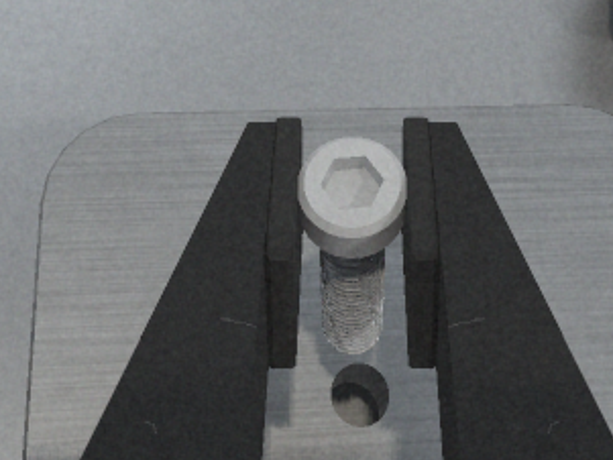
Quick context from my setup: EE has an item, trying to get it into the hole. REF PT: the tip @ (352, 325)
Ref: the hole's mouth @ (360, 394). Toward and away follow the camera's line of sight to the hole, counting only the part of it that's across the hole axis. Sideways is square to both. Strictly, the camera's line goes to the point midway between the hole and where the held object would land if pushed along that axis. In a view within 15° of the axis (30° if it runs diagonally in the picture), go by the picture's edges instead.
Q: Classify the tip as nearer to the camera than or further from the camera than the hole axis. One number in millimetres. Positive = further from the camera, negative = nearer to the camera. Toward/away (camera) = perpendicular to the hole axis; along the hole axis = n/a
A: 0.8
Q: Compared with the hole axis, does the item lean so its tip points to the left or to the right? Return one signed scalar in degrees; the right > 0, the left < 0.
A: 10
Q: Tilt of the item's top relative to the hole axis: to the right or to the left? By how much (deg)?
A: 10° left
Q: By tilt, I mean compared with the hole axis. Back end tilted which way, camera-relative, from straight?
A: Away from the camera.
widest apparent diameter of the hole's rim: 64 px
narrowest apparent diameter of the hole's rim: 58 px
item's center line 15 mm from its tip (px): (352, 252)
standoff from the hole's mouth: 14.7 mm
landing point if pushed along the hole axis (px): (332, 369)
